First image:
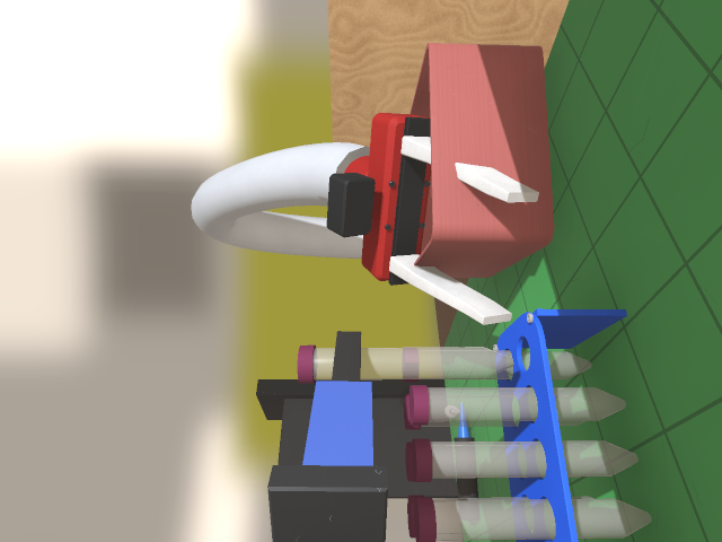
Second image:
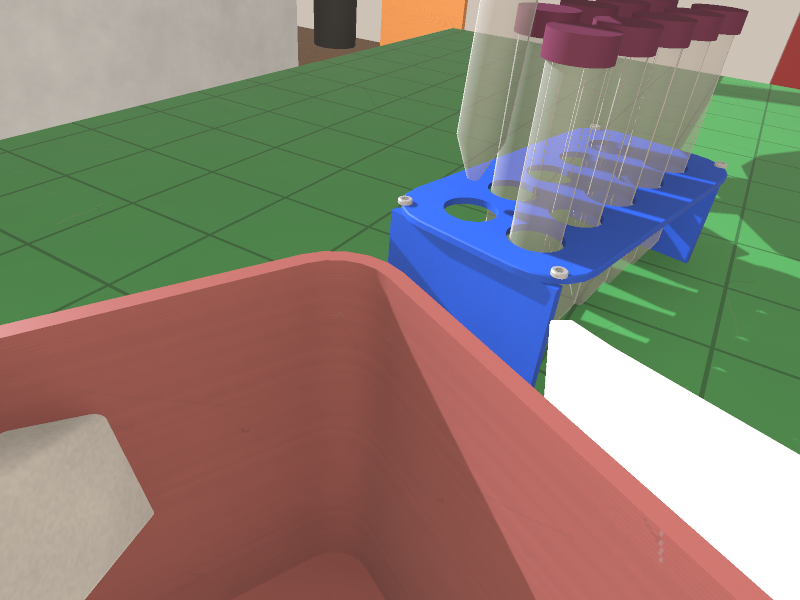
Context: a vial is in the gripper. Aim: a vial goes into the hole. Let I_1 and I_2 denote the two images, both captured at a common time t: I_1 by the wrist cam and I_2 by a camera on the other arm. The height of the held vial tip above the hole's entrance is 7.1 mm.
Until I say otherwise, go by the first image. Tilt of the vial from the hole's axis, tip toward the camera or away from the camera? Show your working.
If it were straight, the vial would be seen about 71° from end-on
It's seen about 74° from end-on
Its tail end leans 74 - 71 = 3° away from the camera, so its tip points toward the camera
Final answer: toward

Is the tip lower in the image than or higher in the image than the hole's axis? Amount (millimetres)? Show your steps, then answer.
Tip at (512, 362), hole at (523, 354)
Gap along the axis ≈ 7.1 mm
Pushed straight in, it lands at (528, 362)
Its miss has a component of 8.4 px down in the image
Scale that way ≈ 2.24 px/mm
Offset = 8.4 / 2.24 = 3.8 mm
Final answer: lower, 3.8 mm

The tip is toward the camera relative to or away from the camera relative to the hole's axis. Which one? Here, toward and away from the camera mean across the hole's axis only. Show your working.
The first image: tip at (512, 362), hole at (523, 354)
The second image: tip at (472, 178), hole at (470, 209)
Let g be the gap along the axis, d the offset away from the first image's camera, and s the offset downward in the first image
s ≈ 3.7 mm
In the first image it looks 4.8 mm out along the axis: 0.94 g + 0.35 d = 4.8
In the second image it looks -0.9 mm across the axis (right is positive): 0.68 d + 0.73 s = -0.9
Solving: g = 7.1 mm, d = -5.3 mm
Final answer: toward
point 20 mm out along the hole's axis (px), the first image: (480, 354)
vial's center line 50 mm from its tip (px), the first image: (400, 363)
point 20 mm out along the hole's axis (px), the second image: (481, 143)
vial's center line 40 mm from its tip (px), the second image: (502, 34)
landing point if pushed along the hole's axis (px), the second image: (469, 199)
